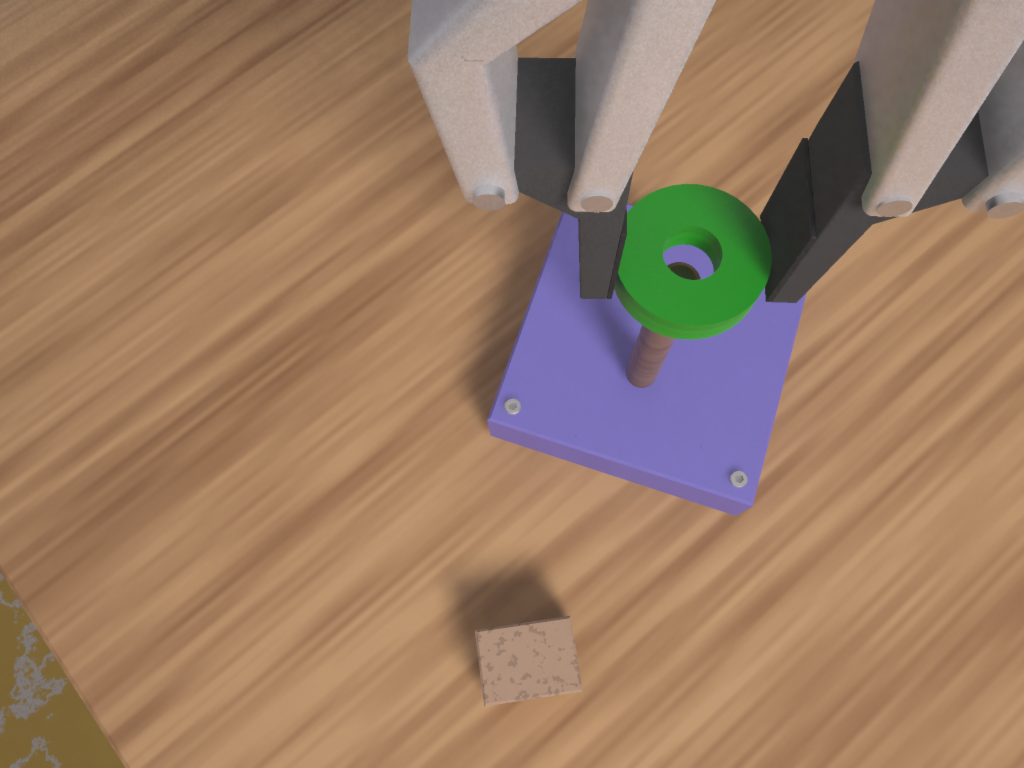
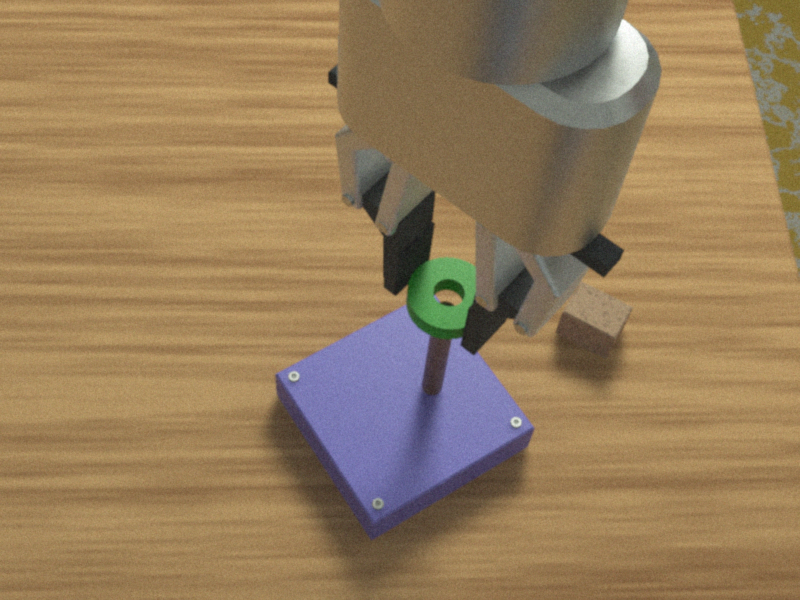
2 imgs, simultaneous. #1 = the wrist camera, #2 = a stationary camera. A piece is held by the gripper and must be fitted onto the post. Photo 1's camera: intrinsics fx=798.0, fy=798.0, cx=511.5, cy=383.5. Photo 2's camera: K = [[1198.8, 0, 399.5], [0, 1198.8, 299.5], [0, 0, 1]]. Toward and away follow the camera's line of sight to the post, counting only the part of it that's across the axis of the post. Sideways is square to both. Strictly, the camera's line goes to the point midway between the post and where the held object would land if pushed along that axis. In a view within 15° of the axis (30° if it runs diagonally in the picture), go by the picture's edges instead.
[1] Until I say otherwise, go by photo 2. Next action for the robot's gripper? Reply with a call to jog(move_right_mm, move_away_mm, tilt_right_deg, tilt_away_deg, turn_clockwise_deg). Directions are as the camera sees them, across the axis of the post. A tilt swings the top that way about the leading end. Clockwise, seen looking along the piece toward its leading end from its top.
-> jog(0.0, -0.2, 0, 0, 0)
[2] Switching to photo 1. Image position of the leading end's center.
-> [685, 270]
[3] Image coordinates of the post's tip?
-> [681, 278]
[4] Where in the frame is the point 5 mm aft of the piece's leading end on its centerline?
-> [689, 258]
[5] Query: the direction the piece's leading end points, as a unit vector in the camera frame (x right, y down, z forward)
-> [0.03, 0.29, 0.96]
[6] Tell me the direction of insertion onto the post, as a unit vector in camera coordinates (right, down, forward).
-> [0.03, 0.29, 0.96]
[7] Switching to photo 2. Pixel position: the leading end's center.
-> [447, 303]
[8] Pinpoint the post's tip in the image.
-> [446, 309]
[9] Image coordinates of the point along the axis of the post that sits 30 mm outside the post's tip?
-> [454, 264]
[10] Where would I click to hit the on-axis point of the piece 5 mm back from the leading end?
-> [448, 296]
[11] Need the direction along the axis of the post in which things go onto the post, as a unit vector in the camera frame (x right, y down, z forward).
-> [-0.06, 0.50, 0.86]
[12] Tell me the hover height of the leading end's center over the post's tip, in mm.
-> 4
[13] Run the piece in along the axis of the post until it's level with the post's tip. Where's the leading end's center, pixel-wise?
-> [446, 309]
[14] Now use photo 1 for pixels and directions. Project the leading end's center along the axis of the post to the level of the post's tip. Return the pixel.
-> [681, 278]
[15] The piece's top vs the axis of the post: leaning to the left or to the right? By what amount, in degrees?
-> 0°
